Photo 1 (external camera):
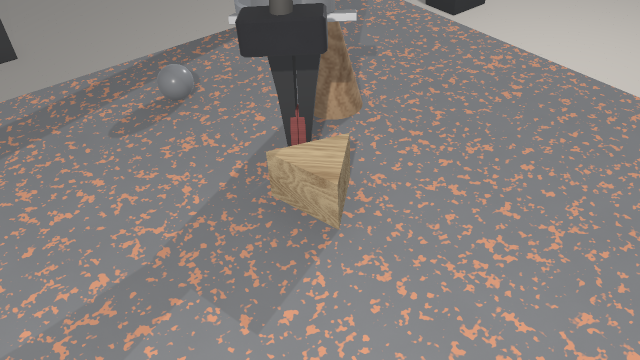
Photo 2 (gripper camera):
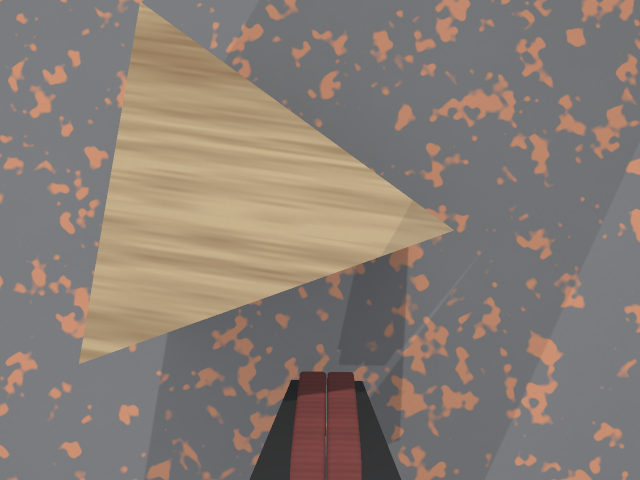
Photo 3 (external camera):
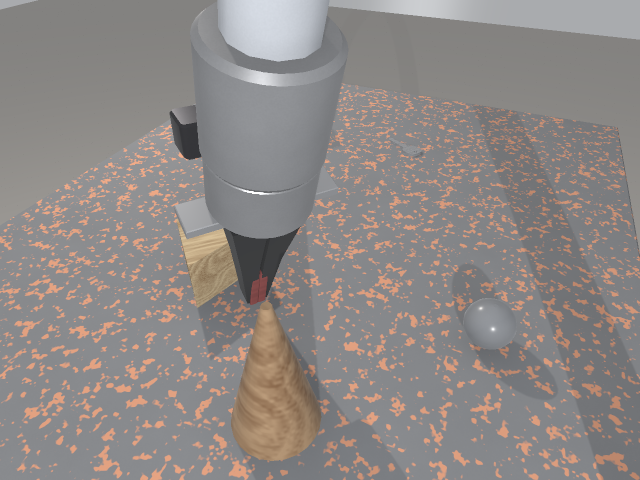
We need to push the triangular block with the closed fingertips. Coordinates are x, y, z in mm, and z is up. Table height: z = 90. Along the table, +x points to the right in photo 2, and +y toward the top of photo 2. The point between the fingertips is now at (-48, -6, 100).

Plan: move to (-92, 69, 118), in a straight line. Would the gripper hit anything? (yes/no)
yes

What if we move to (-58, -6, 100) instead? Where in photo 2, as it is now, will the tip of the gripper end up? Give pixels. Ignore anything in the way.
(280, 404)

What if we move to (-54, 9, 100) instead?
(298, 336)
